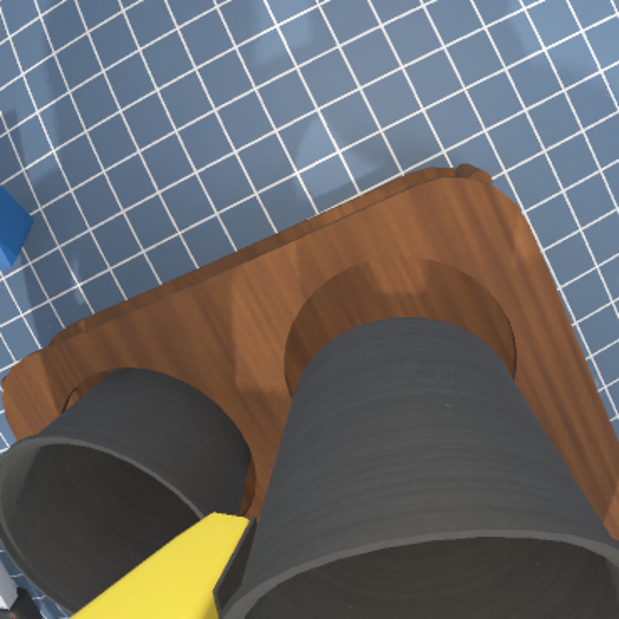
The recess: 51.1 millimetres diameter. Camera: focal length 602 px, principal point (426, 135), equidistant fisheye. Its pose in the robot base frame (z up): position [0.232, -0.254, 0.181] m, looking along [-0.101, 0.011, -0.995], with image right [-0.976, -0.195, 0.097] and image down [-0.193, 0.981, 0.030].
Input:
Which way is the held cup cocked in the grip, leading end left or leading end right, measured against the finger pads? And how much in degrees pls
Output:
Left, 8 deg
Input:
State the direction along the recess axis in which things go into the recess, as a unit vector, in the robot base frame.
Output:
[0.00, 0.00, -1.00]
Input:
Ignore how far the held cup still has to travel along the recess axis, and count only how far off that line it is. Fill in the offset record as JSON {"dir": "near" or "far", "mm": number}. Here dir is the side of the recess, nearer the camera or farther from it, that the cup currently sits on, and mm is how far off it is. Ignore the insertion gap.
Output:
{"dir": "far", "mm": 2.6}
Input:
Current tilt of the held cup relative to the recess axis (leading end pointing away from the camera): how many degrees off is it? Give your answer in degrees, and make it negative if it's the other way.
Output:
-6
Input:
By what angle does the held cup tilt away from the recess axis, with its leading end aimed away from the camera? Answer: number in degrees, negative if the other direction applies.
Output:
-6
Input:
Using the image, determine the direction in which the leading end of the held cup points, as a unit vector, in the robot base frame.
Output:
[0.03, -0.10, -0.99]
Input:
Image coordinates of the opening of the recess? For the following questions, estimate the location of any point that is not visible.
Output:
(401, 369)
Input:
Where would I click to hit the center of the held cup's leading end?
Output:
(405, 415)
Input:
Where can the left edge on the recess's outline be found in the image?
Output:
(285, 381)
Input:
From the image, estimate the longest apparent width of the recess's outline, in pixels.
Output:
233 px
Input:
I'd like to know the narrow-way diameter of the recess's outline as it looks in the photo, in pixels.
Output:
208 px
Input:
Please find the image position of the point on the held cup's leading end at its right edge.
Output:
(514, 397)
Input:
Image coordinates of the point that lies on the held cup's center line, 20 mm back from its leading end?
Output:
(414, 480)
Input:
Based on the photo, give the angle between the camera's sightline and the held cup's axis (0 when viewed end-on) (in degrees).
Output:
34 deg
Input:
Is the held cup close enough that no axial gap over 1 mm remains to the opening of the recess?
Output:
No
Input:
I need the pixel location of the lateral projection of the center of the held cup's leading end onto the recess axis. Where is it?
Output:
(406, 403)
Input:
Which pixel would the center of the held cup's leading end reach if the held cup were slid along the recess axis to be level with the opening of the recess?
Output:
(400, 380)
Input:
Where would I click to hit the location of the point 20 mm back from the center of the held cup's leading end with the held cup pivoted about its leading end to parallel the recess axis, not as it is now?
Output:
(413, 470)
